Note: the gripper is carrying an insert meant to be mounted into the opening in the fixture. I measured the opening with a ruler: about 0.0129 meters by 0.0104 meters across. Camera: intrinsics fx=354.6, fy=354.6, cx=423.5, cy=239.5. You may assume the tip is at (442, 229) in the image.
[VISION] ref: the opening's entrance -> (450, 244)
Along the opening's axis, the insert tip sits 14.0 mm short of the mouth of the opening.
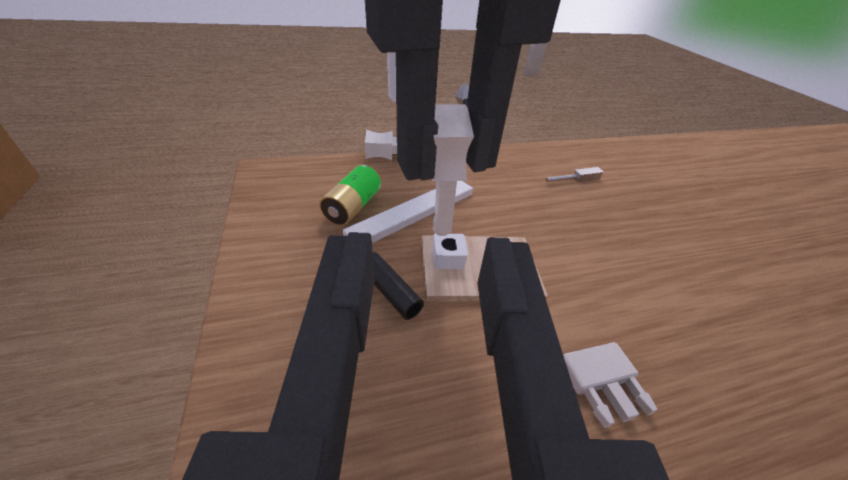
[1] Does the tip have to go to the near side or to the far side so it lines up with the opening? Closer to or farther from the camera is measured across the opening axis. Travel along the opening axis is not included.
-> far side

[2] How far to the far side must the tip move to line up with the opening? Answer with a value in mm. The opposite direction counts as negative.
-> 2.9

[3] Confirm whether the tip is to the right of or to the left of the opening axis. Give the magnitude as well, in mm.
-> 7.0 mm left

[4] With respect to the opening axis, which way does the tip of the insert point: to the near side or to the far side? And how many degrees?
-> 9 degrees to the far side
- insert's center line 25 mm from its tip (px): (444, 201)
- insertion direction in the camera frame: [-0.08, 0.73, 0.68]
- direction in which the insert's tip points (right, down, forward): [-0.01, 0.62, 0.78]
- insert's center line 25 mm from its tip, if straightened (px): (446, 197)
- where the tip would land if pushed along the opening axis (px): (439, 245)
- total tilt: 9 degrees
